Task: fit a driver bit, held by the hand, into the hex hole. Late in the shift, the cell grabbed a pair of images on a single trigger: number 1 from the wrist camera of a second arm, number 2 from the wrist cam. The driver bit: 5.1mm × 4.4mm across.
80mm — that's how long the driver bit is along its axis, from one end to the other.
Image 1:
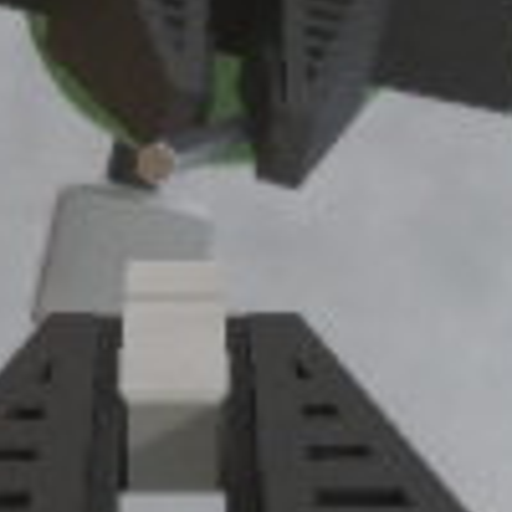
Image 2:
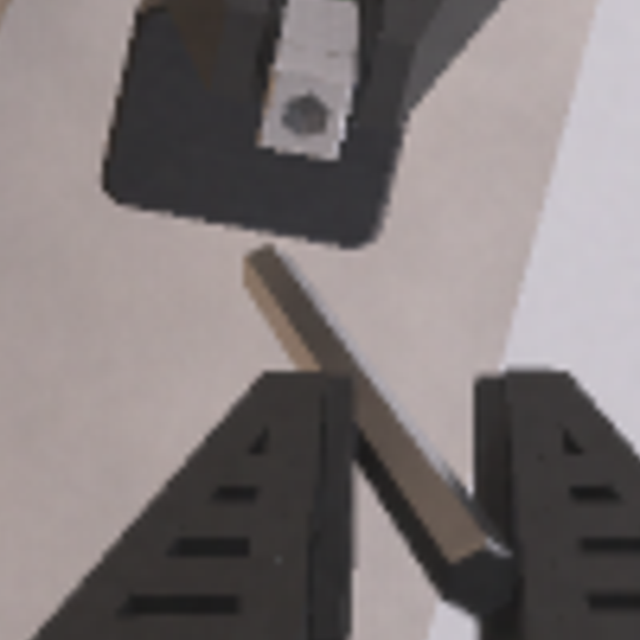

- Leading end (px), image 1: [156, 164]
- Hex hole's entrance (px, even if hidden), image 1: [174, 306]
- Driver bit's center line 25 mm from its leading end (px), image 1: [190, 150]
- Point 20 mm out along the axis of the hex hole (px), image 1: [174, 216]
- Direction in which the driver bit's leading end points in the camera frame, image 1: [-0.11, -0.08, -0.99]
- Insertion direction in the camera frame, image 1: [0.04, 0.24, -0.97]
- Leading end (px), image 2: [266, 268]
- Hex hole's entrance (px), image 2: [305, 116]
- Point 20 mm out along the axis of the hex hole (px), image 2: [295, 202]
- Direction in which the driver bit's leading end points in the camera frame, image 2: [-0.26, -0.05, 0.96]
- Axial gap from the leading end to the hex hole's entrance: 34.0 mm
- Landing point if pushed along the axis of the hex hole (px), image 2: [287, 112]
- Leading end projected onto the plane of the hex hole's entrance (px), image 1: [151, 306]
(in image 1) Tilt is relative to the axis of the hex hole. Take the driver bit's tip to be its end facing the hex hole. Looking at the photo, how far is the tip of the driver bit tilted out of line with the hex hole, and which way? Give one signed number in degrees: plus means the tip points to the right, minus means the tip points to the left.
-9°
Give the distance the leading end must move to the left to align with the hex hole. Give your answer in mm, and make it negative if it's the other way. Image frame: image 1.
-2.1
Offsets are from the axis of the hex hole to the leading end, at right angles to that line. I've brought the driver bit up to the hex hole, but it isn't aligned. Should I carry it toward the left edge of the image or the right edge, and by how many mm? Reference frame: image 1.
The right edge, 2.1 mm
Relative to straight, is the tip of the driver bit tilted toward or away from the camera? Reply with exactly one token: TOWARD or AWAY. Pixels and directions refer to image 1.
TOWARD
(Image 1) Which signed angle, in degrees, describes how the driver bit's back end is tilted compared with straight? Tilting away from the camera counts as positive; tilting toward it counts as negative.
+18°
